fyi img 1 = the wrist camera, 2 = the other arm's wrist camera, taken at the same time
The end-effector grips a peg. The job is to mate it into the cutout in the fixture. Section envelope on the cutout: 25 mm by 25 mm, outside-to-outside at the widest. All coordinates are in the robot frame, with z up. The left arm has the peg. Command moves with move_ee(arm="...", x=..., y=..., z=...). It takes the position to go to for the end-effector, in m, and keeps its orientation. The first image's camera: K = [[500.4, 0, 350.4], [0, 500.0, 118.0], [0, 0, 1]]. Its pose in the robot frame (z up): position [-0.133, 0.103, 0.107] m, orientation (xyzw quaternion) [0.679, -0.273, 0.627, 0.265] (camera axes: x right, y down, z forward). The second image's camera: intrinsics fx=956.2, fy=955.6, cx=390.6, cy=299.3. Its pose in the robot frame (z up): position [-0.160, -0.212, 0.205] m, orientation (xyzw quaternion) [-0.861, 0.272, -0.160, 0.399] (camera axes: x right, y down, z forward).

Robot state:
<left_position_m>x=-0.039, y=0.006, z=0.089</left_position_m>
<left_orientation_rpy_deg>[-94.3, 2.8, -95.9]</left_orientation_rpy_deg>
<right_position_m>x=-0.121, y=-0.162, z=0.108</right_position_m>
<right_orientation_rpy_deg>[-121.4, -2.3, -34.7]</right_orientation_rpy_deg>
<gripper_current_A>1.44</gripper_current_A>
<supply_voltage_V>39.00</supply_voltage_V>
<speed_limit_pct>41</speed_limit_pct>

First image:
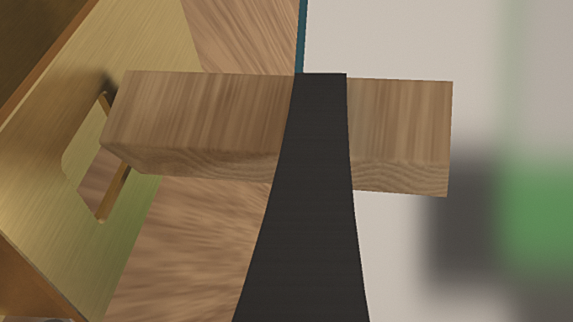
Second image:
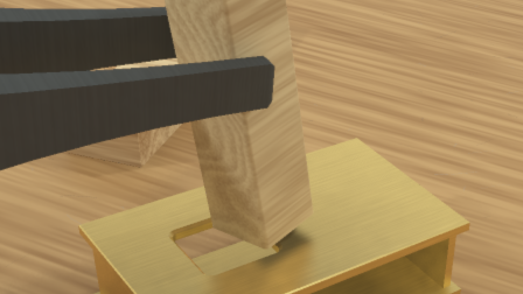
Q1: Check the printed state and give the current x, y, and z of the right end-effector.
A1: x=-0.121, y=-0.162, z=0.108

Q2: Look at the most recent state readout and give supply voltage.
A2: 39.00 V

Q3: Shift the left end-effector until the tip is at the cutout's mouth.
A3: move_ee(arm="left", x=-0.052, y=0.006, z=0.086)
